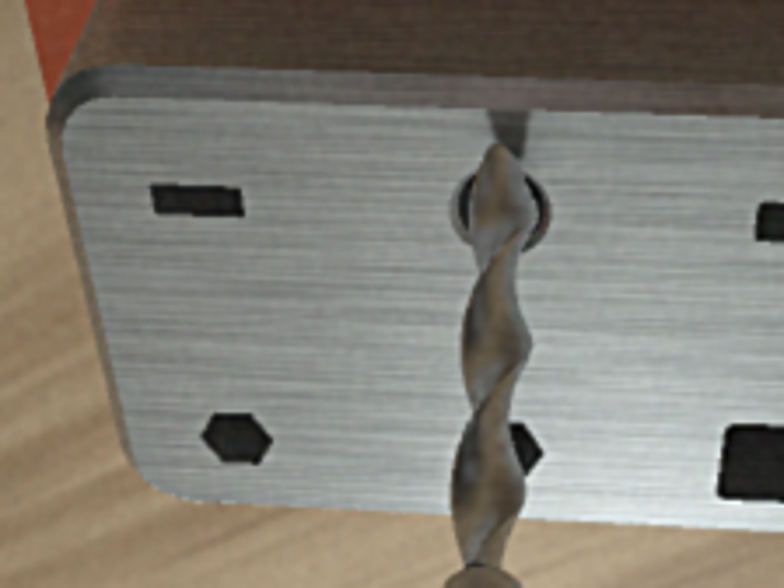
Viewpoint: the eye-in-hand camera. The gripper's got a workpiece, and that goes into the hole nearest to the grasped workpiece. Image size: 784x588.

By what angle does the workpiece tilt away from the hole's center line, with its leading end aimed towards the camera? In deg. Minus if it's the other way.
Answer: +9
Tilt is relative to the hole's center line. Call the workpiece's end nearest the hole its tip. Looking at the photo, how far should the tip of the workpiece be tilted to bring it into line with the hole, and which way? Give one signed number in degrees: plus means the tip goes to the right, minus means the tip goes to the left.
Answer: 3°
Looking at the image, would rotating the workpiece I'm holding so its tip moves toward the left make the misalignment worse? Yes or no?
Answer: Yes
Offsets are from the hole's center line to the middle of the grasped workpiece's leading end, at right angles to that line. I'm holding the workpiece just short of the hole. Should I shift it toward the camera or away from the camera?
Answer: I should shift it away from the camera.
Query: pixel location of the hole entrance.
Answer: [500, 212]
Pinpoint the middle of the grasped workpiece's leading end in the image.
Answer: [506, 169]
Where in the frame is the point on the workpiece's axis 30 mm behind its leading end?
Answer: [490, 465]
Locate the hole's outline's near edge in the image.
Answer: [505, 172]
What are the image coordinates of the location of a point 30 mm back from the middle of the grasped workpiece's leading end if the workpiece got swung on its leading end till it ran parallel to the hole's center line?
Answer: [471, 416]
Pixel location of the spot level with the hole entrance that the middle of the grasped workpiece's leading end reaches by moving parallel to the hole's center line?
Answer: [507, 159]
